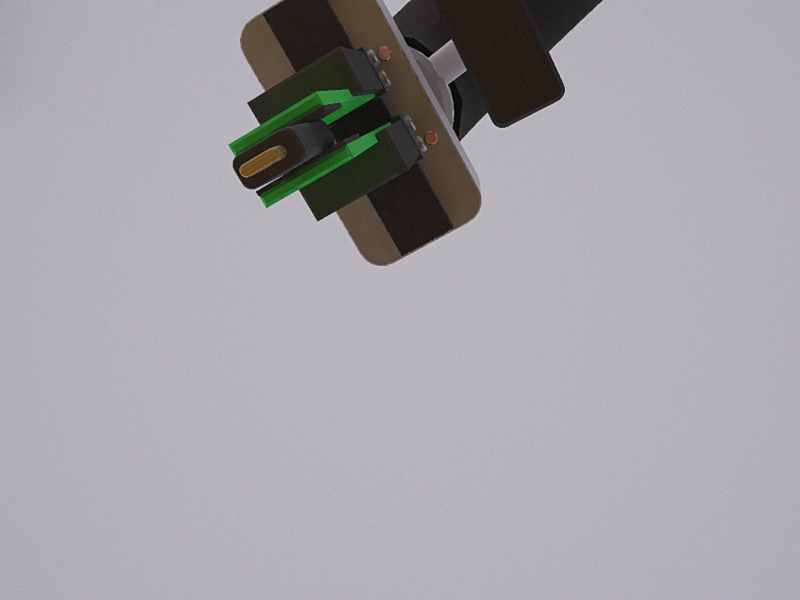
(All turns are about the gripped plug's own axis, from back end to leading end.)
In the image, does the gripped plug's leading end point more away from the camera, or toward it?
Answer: Toward
